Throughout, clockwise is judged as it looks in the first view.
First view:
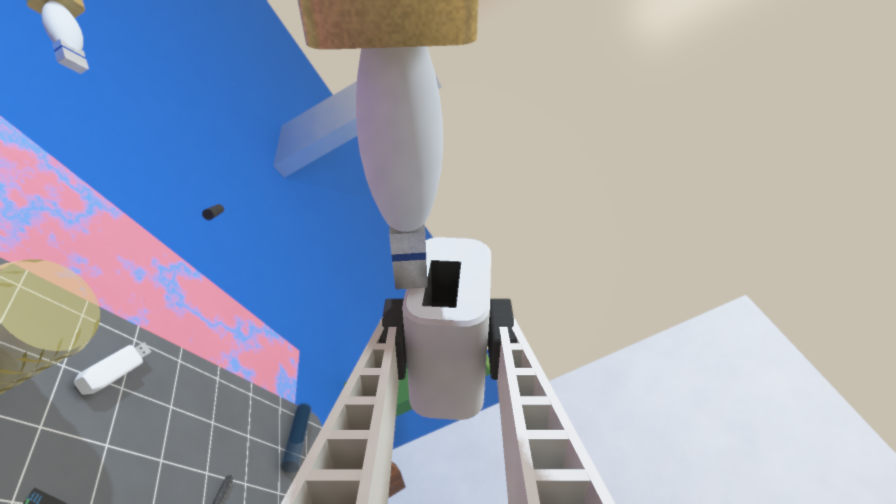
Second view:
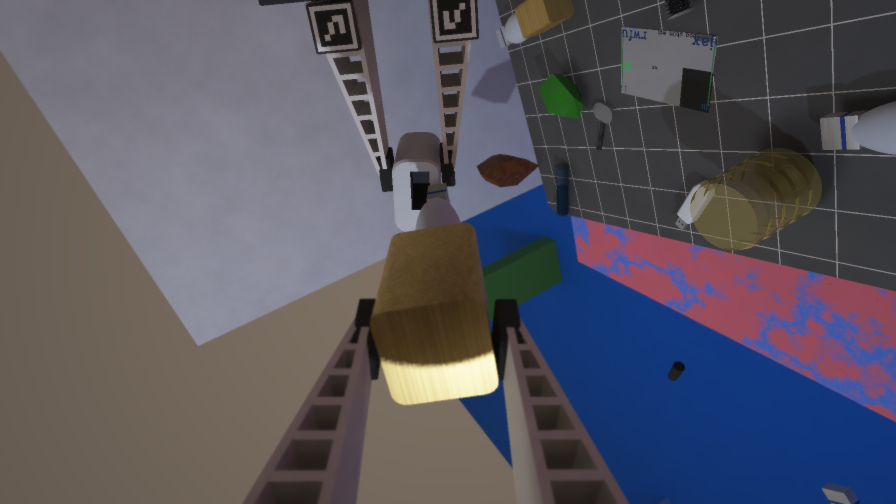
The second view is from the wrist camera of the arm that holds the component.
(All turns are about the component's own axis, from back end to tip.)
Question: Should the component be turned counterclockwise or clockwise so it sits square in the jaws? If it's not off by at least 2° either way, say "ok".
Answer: Clockwise
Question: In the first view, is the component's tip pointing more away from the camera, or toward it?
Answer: Away
